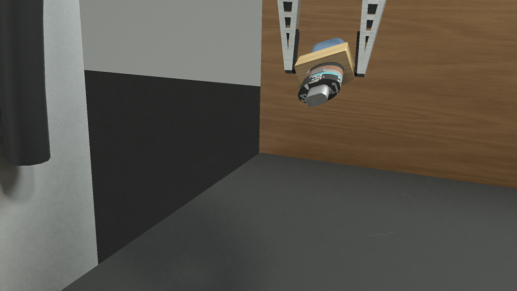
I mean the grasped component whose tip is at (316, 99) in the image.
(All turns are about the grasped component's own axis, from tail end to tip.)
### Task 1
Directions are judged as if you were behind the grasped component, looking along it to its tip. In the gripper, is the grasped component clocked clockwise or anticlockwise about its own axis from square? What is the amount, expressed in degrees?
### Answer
20 degrees clockwise

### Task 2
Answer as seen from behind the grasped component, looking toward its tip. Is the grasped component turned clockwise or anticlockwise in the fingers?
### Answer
clockwise
